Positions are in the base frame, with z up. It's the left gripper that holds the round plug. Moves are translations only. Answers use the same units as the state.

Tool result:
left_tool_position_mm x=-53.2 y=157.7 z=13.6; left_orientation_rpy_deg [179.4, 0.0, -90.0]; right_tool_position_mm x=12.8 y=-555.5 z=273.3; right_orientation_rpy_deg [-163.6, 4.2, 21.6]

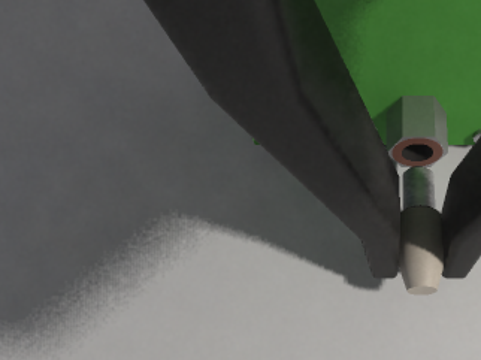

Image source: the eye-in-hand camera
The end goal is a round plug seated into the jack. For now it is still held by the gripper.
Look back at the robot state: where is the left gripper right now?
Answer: x=-53.2 y=157.7 z=13.6
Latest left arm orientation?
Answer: [179.4, 0.0, -90.0]
